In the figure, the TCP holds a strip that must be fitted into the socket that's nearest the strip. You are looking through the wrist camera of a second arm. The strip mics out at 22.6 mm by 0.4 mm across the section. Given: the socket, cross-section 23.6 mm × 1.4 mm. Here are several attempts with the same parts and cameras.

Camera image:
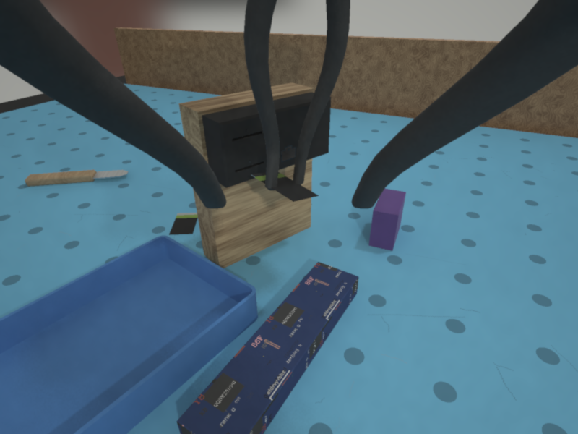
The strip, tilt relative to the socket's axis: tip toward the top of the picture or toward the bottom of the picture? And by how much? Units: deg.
2.1 degrees up
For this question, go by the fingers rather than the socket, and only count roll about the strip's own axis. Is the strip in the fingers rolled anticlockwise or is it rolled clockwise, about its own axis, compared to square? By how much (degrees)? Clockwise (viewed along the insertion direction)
3.0 degrees clockwise
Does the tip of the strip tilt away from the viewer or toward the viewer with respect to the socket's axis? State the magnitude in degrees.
6.4 degrees toward
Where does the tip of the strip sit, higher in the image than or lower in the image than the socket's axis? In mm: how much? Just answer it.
1.0 mm higher
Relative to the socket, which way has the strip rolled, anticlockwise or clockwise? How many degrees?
12.1 degrees clockwise

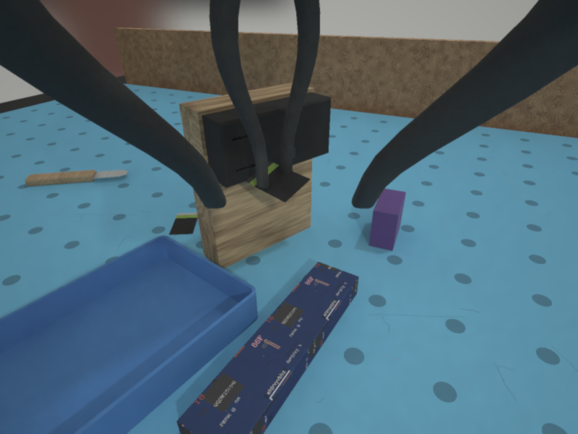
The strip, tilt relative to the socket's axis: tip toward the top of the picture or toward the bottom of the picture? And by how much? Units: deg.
2.2 degrees down
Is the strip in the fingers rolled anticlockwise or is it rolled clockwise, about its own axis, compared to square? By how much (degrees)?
21.1 degrees anticlockwise
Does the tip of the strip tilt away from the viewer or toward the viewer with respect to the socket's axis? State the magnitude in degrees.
1.5 degrees toward
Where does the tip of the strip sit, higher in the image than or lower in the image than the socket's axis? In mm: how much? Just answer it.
0.2 mm lower
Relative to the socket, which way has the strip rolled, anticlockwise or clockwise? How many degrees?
21.1 degrees anticlockwise
